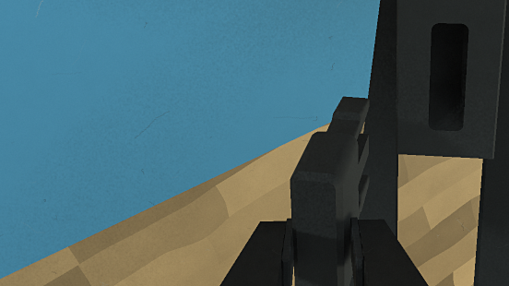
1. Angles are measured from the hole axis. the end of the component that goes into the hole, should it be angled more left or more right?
left

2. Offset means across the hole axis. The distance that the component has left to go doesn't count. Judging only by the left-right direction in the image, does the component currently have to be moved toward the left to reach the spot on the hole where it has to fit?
No

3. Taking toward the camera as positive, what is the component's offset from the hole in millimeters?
-16.2 mm

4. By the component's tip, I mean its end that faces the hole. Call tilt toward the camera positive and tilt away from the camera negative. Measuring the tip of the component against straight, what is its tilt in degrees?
-4°

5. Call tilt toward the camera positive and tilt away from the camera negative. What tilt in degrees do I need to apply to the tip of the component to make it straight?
+4°
